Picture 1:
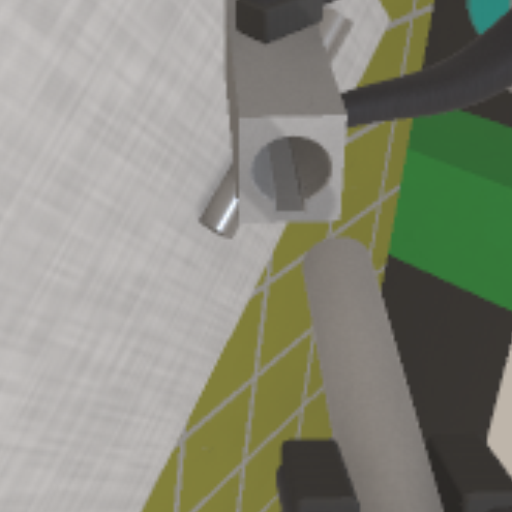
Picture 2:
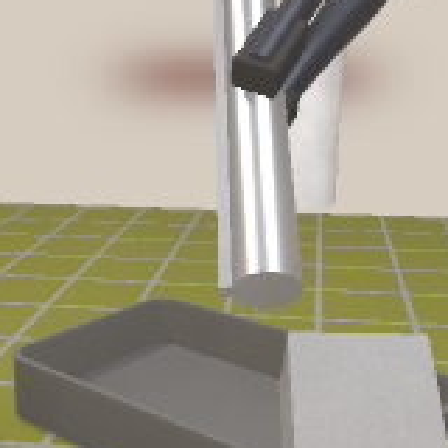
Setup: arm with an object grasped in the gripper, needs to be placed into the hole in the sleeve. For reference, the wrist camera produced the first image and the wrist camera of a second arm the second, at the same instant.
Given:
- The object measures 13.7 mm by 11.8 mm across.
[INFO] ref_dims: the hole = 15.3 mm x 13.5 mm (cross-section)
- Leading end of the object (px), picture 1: (336, 264)
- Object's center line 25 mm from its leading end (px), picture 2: (259, 172)
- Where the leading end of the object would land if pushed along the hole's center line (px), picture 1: (329, 233)
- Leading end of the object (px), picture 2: (267, 291)
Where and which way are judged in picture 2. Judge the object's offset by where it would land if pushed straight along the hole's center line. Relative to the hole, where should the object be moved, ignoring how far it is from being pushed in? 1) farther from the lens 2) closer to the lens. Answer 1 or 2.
1
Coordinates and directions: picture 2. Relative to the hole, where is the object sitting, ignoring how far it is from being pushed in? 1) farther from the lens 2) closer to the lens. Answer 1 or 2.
2
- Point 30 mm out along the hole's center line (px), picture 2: (333, 212)
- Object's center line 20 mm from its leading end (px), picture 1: (357, 353)
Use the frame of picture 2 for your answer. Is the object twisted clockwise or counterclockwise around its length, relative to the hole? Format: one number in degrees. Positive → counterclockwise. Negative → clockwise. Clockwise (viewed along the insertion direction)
-4
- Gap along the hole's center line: 8 mm
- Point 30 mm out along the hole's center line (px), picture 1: (314, 290)
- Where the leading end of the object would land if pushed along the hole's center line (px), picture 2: (269, 337)
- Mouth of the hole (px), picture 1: (291, 170)
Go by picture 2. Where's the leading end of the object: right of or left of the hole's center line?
Left
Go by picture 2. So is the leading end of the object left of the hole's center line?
Yes
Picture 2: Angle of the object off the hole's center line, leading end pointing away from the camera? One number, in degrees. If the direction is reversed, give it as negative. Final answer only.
0
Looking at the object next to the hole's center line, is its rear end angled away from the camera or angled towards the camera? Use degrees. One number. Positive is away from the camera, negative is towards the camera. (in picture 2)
0
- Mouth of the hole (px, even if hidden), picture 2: (349, 359)
